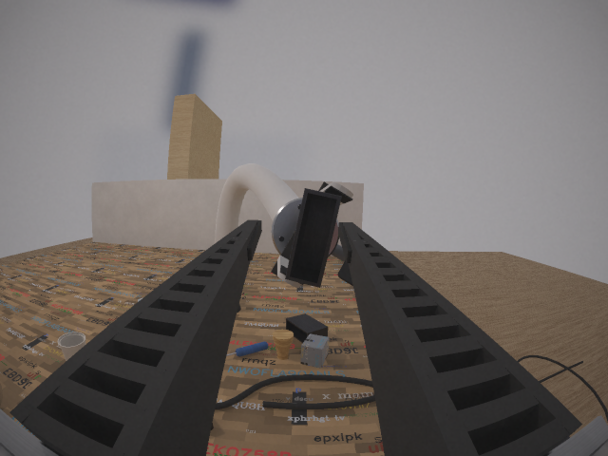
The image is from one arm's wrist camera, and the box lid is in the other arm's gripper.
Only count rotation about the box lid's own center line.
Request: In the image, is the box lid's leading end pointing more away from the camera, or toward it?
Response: Toward
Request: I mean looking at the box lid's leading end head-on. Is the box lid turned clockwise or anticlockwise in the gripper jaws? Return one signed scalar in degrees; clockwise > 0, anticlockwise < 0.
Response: -17.4
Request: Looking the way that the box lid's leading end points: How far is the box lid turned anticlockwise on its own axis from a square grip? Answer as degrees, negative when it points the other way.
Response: -17.4
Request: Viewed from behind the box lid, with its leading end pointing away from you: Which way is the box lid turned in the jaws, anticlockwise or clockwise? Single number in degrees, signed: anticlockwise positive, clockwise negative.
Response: -17.4
